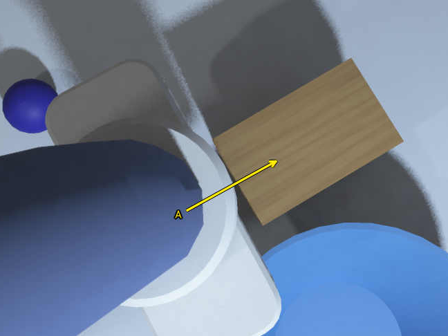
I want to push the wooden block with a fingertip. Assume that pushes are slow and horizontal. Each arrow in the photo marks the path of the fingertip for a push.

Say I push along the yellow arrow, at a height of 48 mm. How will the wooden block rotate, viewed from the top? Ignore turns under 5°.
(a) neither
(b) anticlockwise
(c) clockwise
a
